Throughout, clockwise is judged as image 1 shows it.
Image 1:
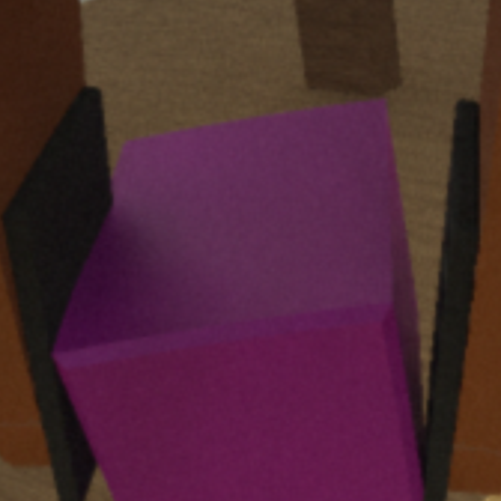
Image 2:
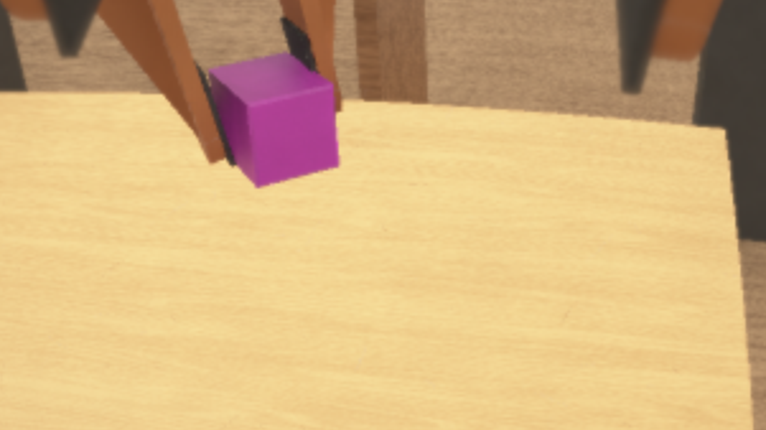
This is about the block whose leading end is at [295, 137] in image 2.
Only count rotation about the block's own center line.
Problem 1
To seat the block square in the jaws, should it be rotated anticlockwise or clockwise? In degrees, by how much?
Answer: Clockwise, 10.8 deg

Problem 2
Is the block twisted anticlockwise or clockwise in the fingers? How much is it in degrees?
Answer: Anticlockwise, 10.8 deg
